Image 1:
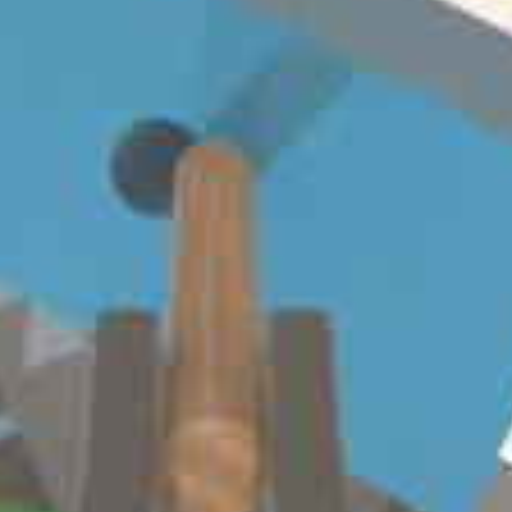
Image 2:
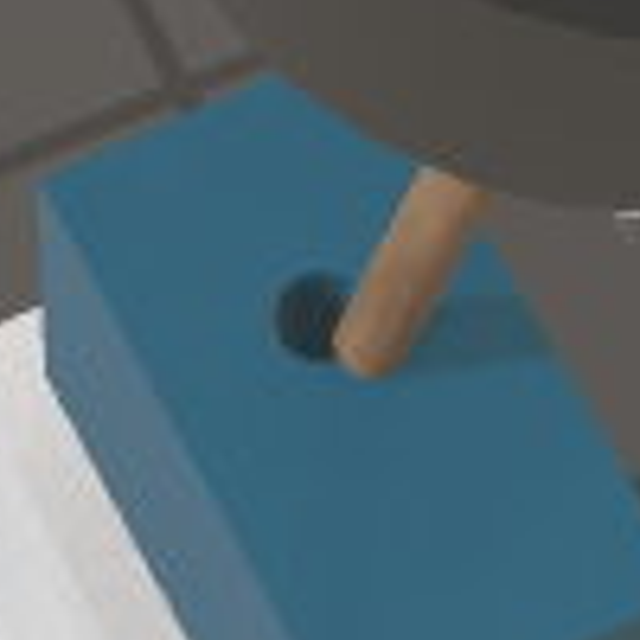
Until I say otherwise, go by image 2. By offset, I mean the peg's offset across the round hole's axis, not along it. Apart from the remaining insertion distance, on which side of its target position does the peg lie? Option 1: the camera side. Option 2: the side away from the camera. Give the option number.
1

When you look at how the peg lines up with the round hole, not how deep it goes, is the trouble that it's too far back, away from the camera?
No

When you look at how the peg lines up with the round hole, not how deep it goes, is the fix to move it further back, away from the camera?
Yes

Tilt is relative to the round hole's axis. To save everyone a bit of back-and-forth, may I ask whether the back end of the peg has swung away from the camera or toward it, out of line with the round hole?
Toward

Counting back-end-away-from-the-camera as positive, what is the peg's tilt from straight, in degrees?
-6 degrees

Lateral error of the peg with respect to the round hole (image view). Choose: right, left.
Right

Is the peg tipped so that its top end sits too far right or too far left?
right

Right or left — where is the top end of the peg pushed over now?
It is pushed over to the right.

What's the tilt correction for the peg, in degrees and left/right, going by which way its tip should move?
10° right
